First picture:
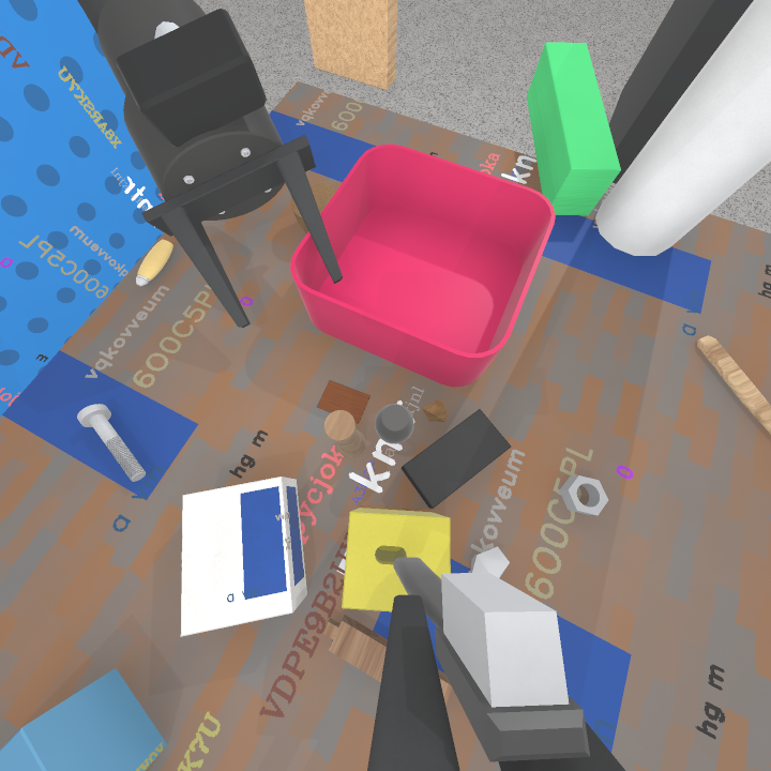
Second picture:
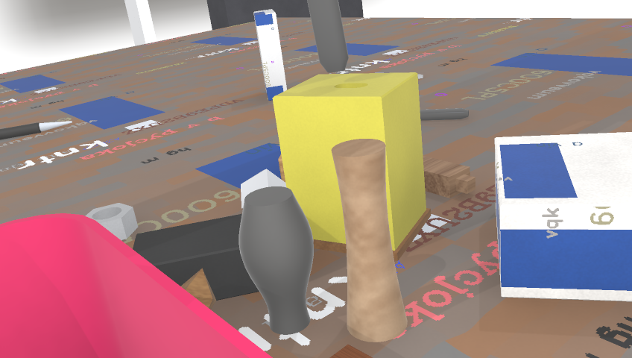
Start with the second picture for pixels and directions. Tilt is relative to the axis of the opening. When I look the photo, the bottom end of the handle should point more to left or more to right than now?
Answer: left
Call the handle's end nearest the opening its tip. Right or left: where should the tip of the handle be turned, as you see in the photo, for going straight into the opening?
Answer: left
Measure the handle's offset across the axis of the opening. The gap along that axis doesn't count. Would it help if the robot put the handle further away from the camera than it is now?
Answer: No
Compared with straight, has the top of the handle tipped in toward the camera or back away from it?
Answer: It has tipped 2 degrees back away from the camera.
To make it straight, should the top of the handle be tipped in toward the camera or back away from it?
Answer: It should be tipped 2 degrees in toward the camera.
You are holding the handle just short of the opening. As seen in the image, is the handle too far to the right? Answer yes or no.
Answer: No
